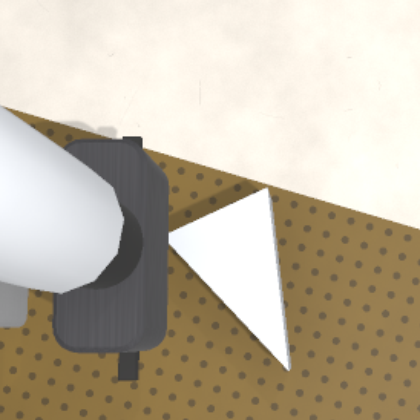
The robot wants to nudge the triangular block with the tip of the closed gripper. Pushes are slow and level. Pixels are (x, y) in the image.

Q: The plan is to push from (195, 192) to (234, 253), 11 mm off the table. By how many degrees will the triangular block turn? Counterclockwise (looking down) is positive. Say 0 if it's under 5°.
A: 0
